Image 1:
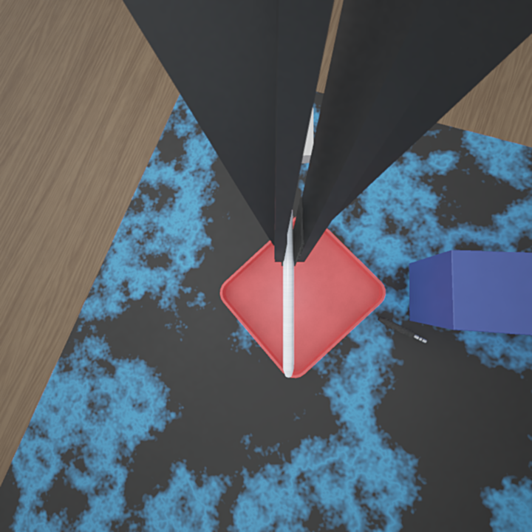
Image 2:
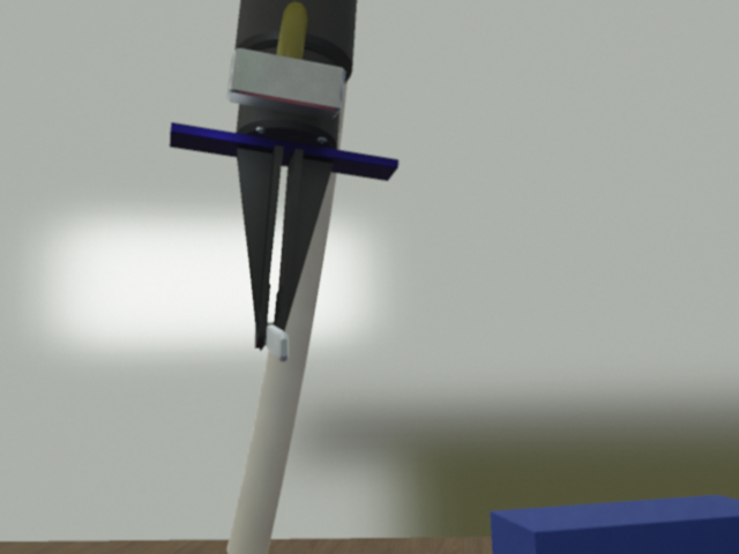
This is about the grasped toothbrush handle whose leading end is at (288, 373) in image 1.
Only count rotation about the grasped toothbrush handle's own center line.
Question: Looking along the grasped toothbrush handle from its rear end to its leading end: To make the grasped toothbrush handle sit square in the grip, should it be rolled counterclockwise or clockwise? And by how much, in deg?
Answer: Counterclockwise, 7°
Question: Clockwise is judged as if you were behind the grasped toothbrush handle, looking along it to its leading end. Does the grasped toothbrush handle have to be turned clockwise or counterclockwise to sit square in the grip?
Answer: Counterclockwise
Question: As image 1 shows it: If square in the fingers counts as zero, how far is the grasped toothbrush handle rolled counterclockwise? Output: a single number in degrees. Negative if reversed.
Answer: -7
